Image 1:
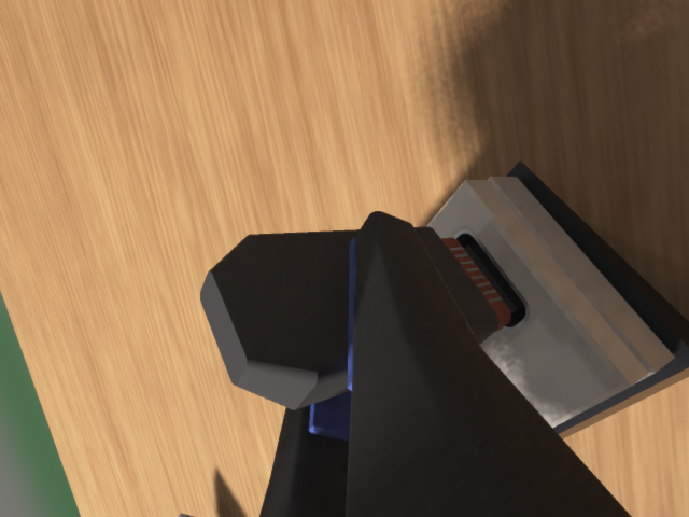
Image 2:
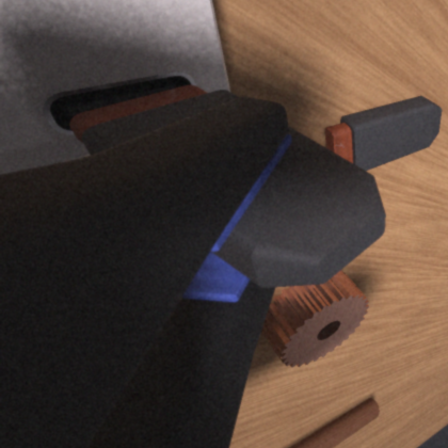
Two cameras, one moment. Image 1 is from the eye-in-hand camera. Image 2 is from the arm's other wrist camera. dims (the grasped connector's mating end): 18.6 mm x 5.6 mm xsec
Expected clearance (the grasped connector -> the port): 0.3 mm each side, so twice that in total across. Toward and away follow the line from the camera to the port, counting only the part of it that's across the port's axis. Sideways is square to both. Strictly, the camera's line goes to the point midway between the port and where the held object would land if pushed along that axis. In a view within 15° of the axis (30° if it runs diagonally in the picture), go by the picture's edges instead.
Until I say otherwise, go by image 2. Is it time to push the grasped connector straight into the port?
No. Twist the grasped connector 2° clockwise, as seen from its rear end. Then push it straight in.
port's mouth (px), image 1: x=486, y=278
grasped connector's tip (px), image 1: x=473, y=282
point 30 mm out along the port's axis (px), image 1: x=362, y=307
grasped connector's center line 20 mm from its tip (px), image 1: x=390, y=297
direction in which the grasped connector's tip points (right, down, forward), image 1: [0.77, -0.08, 0.63]
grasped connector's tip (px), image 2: x=144, y=111
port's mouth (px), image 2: x=130, y=101
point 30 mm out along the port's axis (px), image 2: x=249, y=184
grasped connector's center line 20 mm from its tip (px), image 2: x=227, y=165
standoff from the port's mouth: 4 mm
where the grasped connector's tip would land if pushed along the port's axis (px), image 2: x=129, y=101
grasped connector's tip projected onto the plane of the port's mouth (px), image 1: x=486, y=279

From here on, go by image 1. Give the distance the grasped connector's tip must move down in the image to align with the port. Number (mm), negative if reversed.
0
